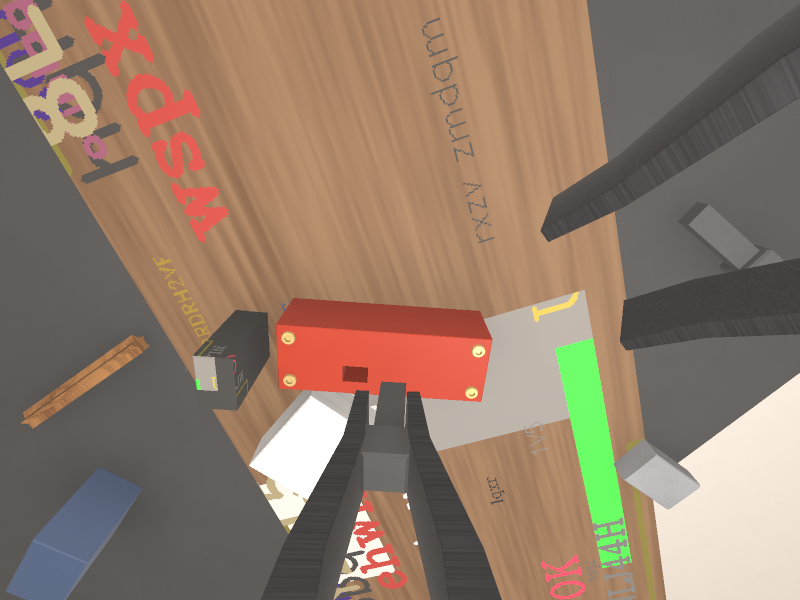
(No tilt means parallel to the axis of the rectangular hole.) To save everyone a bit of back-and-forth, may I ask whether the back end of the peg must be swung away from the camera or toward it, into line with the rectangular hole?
Away
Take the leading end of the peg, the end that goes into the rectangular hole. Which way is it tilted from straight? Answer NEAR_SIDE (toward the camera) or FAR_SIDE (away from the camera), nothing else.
FAR_SIDE
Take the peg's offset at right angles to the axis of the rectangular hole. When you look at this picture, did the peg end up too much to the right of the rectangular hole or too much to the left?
right
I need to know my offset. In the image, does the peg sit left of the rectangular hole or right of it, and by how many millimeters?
Right of it, 17.4 mm
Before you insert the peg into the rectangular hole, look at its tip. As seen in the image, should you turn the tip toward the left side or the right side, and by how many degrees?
The left side, 2 degrees
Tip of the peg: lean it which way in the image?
Left
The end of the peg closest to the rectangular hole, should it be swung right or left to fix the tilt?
It should be swung left.
